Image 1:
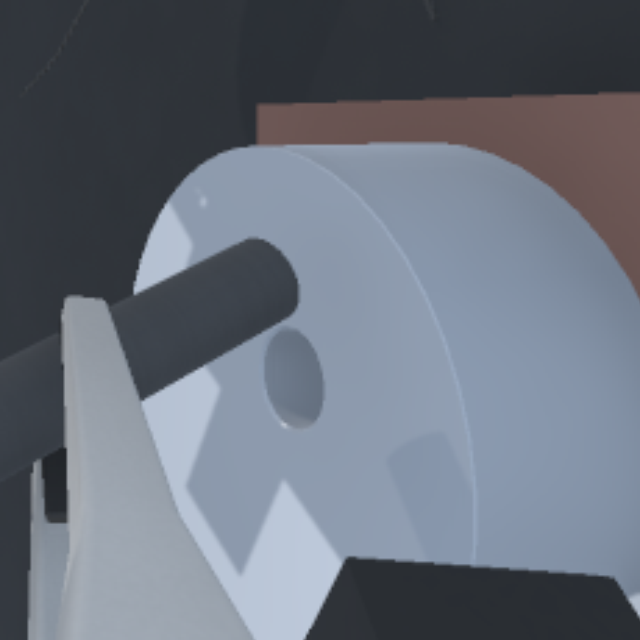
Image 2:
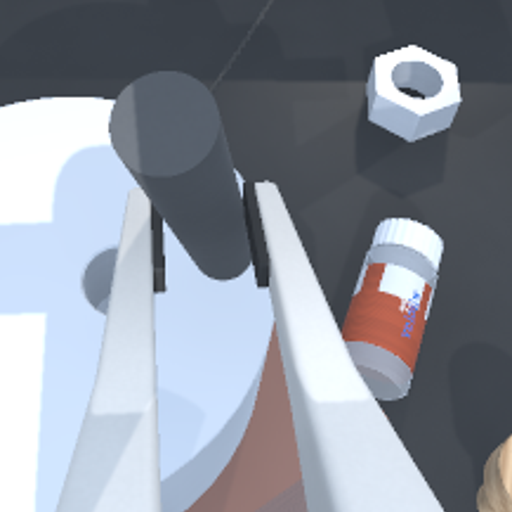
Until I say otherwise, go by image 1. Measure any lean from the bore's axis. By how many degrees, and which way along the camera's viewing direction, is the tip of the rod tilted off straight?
7° away from the camera

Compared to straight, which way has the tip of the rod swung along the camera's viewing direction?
Away from the camera

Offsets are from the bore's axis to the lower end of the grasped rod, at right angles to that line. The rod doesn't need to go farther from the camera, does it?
Yes, it does.

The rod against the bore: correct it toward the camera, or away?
away

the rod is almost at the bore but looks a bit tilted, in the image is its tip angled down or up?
its tip is angled up.

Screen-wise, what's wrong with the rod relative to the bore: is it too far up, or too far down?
It's too far up on the screen.

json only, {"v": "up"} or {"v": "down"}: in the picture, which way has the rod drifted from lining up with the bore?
{"v": "up"}

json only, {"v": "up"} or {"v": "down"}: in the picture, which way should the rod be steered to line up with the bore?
{"v": "down"}
